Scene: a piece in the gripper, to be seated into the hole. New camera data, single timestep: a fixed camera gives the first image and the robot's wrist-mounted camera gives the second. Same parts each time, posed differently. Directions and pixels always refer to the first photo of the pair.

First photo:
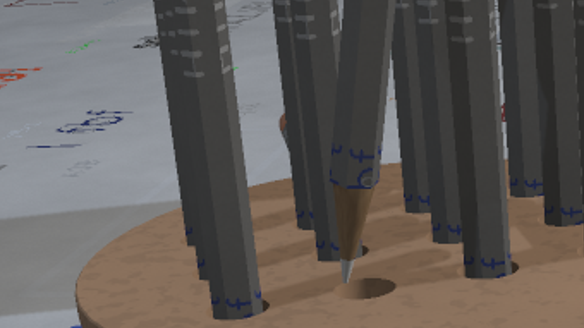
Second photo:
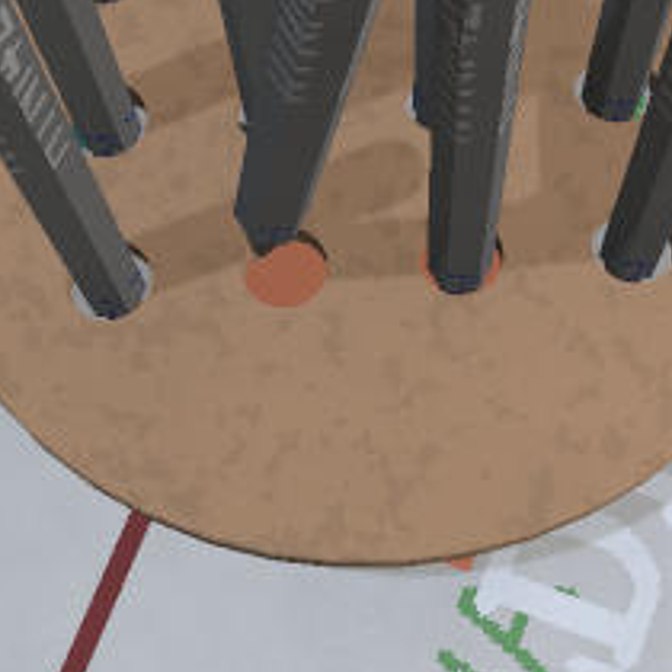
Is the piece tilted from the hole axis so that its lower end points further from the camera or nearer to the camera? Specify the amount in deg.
5 deg further

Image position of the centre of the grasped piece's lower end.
(345, 282)

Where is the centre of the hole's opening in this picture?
(364, 288)

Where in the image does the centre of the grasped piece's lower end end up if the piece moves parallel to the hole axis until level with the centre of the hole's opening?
(346, 289)

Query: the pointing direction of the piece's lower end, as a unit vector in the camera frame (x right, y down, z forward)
[-0.09, 0.91, 0.40]

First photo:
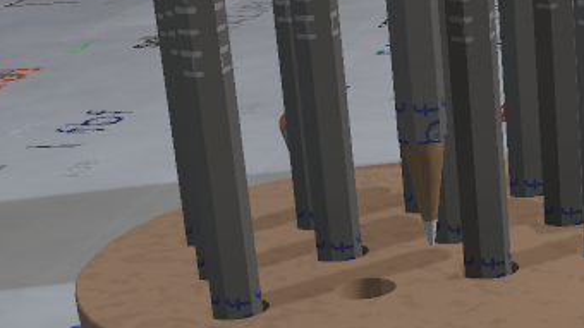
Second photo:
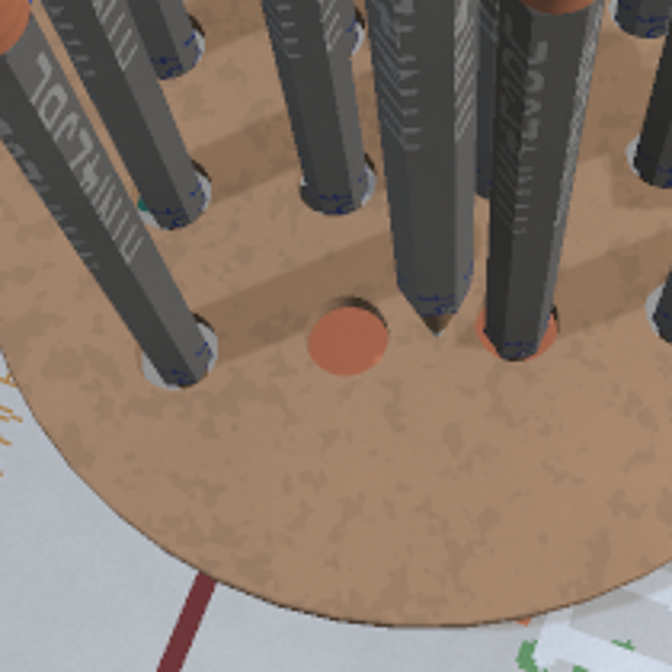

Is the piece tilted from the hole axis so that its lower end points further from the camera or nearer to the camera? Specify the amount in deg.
0 deg

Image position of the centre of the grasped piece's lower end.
(431, 245)

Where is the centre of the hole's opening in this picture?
(364, 288)

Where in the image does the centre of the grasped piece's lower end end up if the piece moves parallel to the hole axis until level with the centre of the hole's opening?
(434, 283)

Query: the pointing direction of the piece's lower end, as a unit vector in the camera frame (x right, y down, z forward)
[0.09, 0.94, 0.33]

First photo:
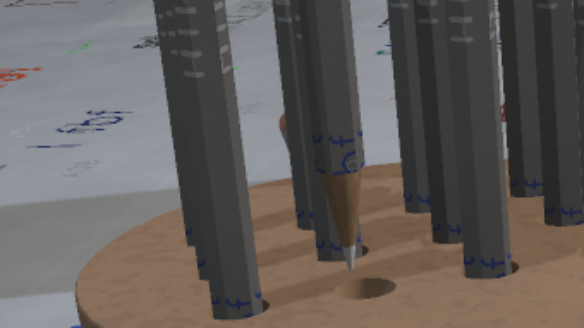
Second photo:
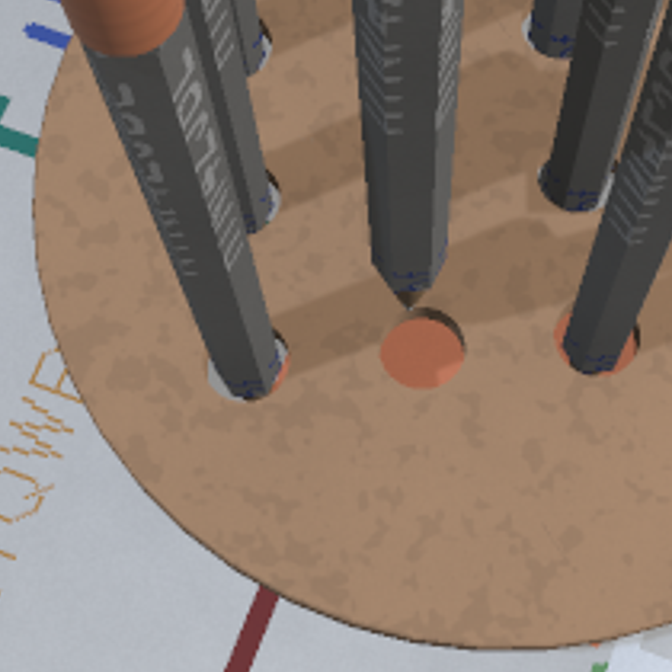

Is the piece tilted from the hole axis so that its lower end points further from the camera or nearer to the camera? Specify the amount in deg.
2 deg further

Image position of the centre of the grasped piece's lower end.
(350, 269)

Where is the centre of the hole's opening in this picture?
(364, 288)

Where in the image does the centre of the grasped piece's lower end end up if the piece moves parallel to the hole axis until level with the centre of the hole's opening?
(352, 281)

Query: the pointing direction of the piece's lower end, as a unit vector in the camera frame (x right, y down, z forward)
[0.08, 0.93, 0.37]

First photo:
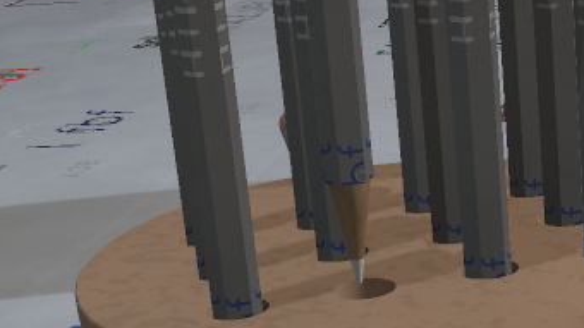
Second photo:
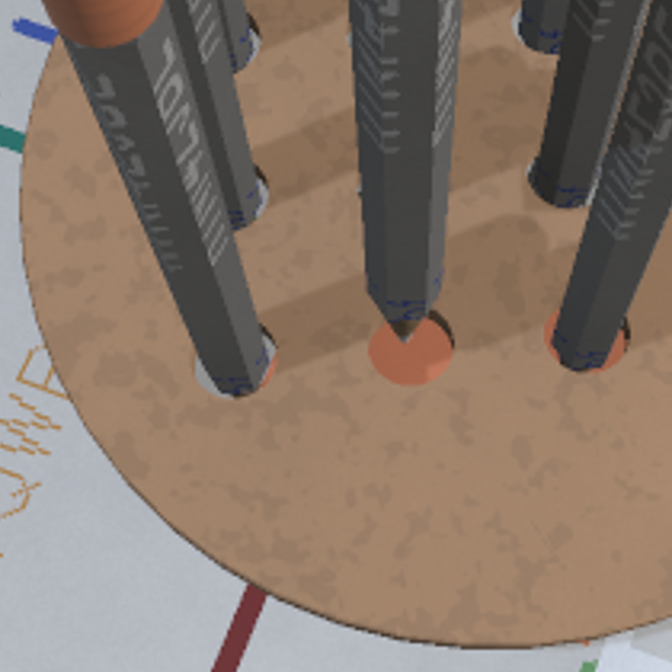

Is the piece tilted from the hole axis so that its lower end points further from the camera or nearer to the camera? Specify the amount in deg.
0 deg

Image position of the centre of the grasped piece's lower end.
(359, 283)

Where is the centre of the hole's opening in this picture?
(364, 288)

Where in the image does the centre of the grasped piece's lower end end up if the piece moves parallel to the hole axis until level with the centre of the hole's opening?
(359, 288)

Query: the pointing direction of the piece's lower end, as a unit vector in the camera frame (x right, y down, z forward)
[0.09, 0.94, 0.33]
